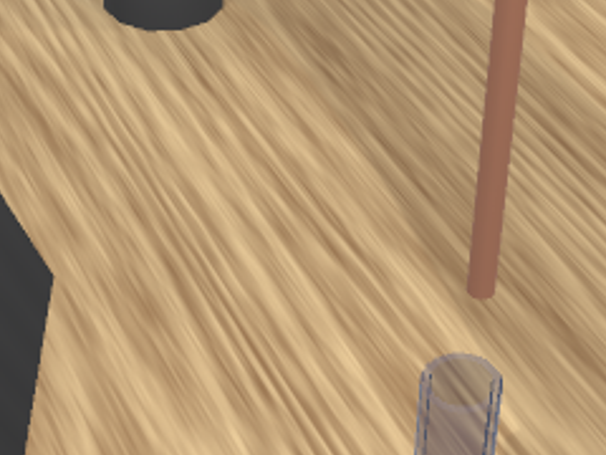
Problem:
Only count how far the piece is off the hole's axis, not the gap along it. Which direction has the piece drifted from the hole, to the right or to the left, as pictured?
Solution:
It has drifted to the right.
